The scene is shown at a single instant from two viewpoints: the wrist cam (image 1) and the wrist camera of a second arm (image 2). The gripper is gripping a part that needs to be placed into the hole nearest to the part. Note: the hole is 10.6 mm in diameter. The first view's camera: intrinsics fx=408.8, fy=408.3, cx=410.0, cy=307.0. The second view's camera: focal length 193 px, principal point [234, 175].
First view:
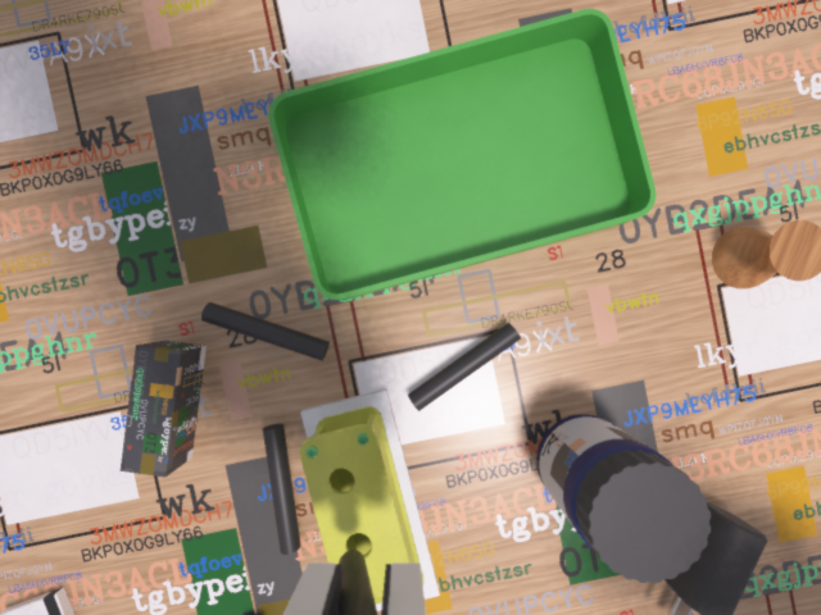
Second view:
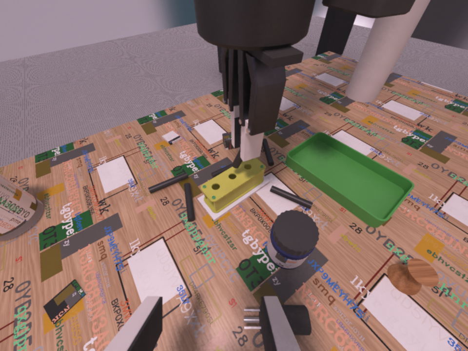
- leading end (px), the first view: [352, 564]
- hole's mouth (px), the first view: [358, 546]
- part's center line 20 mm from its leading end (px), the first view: [354, 583]
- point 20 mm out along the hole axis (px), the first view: [351, 579]
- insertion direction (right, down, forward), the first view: [0.00, -0.02, 1.00]
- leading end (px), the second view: [235, 165]
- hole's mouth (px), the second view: [232, 175]
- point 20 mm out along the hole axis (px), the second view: [232, 166]
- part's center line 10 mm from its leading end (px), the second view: [238, 160]
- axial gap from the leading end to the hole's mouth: 19.0 mm
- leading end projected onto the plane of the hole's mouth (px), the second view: [235, 174]
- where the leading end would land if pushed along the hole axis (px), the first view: [358, 534]

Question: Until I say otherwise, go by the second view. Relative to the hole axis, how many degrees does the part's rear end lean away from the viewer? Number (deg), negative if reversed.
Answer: -3

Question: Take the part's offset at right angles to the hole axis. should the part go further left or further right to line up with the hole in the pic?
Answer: further left

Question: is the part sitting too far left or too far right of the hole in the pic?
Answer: too far right
